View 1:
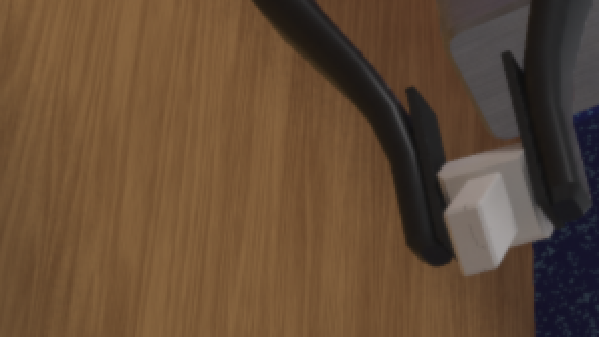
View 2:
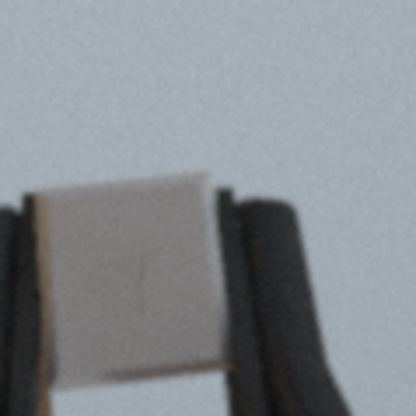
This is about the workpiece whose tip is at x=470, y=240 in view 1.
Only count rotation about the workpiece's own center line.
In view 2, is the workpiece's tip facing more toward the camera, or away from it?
away

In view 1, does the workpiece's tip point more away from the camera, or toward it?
toward
